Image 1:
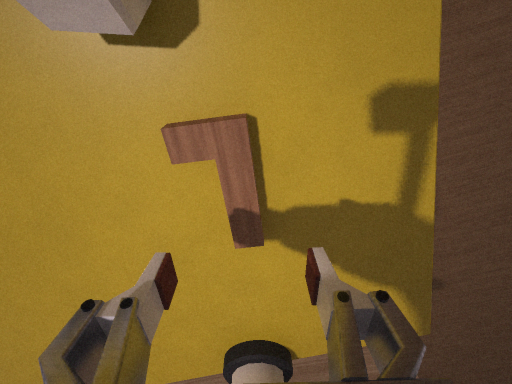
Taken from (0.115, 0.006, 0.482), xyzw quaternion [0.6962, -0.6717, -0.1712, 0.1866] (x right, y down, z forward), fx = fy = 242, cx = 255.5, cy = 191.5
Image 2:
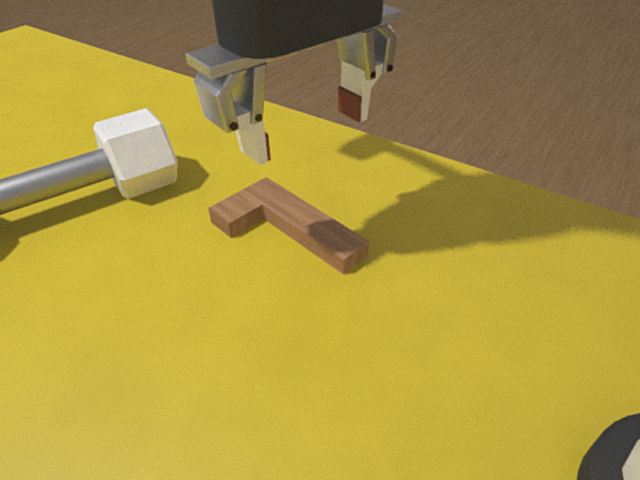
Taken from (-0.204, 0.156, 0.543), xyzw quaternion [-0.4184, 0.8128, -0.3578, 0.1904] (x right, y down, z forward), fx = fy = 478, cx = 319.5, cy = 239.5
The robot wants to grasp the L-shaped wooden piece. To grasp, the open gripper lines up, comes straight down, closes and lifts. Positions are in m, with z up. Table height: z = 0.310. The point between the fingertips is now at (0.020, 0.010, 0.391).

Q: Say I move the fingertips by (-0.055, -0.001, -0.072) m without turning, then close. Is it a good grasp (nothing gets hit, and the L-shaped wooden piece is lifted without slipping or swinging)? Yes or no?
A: Yes

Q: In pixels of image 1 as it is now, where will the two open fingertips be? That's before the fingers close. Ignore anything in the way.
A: (205, 250) and (282, 247)

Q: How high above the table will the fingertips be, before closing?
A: 0.009 m
